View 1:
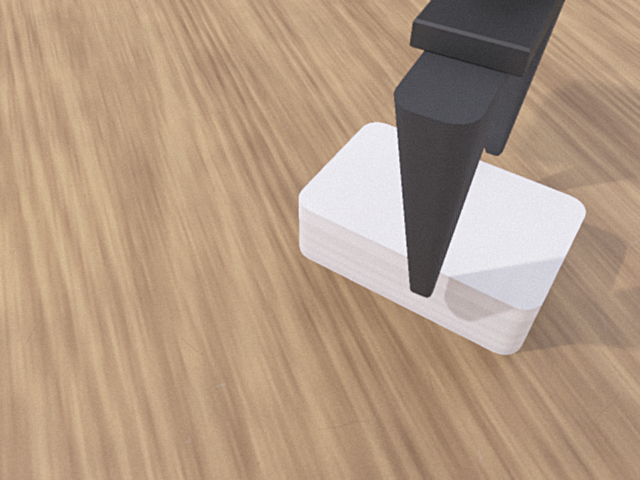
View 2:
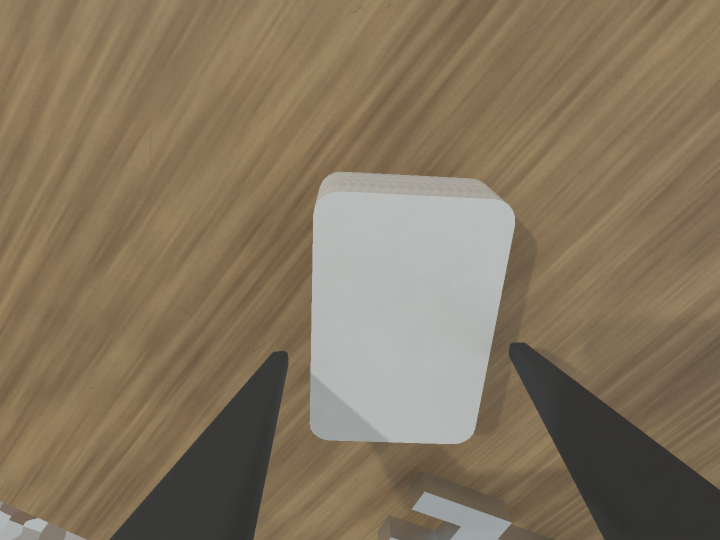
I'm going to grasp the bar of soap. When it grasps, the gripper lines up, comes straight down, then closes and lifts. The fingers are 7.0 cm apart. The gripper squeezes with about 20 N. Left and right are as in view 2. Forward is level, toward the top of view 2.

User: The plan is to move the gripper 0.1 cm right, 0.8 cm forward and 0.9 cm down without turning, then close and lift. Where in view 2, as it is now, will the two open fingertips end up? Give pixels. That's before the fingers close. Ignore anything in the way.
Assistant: (293, 323) and (507, 315)

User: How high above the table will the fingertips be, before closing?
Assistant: 1.7 cm

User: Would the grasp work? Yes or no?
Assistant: No

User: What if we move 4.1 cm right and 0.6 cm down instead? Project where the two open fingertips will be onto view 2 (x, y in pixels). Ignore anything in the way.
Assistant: (415, 347) and (627, 339)

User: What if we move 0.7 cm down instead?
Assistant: (290, 345) and (502, 338)
